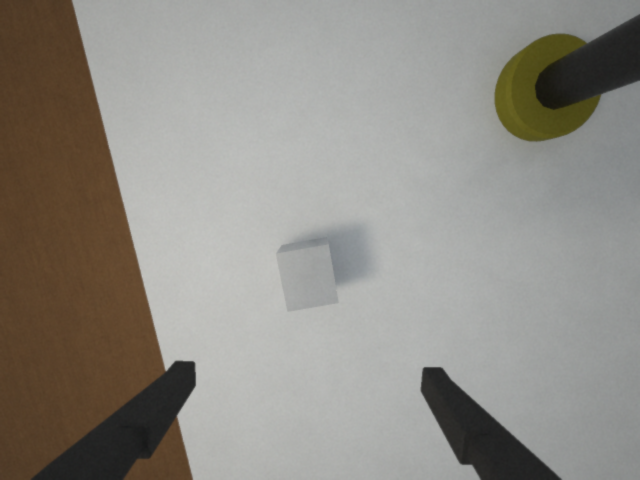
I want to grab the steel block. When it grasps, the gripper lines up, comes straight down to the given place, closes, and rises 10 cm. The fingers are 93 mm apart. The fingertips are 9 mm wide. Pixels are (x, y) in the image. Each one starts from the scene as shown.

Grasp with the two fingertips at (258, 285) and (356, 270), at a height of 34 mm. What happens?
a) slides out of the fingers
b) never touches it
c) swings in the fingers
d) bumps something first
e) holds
e

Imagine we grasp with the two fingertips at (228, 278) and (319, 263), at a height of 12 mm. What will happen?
A finger hits the steel block on the way in.

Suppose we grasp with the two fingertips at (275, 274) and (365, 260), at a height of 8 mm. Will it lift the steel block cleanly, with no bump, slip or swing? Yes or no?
Yes

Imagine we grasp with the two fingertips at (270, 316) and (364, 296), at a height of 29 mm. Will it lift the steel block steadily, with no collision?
No

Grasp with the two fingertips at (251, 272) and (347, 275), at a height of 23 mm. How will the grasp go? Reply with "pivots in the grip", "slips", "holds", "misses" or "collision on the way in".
holds

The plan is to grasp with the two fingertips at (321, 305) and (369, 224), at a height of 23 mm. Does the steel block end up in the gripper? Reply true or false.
false

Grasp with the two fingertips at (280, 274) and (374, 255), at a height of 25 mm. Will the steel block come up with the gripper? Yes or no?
Yes

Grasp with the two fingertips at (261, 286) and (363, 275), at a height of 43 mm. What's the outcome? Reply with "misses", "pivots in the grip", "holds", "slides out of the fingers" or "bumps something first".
holds

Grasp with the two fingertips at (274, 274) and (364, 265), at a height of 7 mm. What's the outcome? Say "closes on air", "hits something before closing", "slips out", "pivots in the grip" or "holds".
holds
